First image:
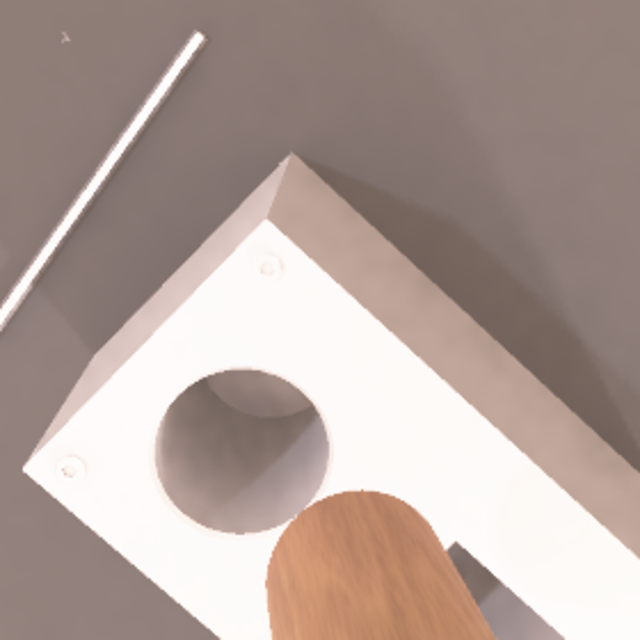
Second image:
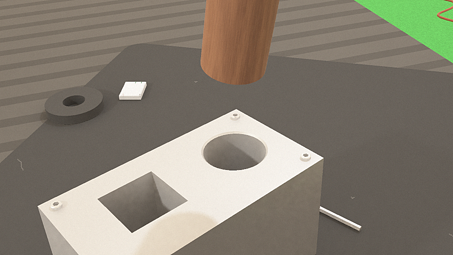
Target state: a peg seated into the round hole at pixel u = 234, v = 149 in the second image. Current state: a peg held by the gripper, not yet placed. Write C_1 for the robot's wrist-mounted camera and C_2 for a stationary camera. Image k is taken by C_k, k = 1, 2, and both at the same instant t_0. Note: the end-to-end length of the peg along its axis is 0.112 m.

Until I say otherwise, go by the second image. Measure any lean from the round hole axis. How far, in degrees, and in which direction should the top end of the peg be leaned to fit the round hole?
9° to the left
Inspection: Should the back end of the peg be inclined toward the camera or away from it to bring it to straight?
The back end should be inclined 8° away from the camera.
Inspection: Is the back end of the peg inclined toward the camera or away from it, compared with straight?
The back end is inclined 8° toward the camera.
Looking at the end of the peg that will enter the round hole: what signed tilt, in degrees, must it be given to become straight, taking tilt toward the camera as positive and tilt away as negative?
8°
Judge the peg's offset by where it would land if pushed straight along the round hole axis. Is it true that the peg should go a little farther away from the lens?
Yes
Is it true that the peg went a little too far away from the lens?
No
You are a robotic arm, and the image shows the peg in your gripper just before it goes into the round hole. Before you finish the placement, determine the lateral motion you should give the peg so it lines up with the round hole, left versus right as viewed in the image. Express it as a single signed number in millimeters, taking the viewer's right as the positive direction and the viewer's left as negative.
-0.7 mm
